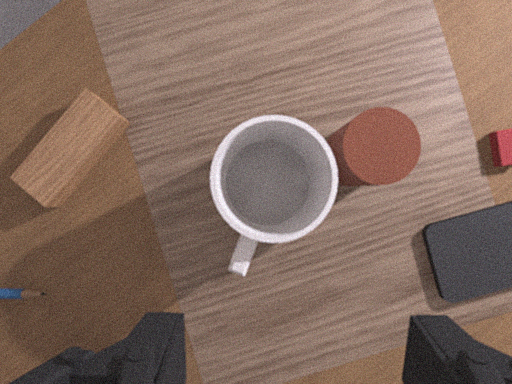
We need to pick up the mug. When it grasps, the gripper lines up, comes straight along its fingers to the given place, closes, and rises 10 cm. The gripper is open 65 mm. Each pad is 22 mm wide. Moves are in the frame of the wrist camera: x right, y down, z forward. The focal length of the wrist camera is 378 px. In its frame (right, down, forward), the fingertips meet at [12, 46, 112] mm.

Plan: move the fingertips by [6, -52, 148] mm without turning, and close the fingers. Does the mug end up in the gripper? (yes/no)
no

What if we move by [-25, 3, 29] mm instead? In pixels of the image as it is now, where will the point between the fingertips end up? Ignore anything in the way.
[221, 324]

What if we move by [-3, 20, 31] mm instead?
[277, 364]

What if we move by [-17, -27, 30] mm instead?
[241, 242]

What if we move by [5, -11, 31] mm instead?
[300, 283]
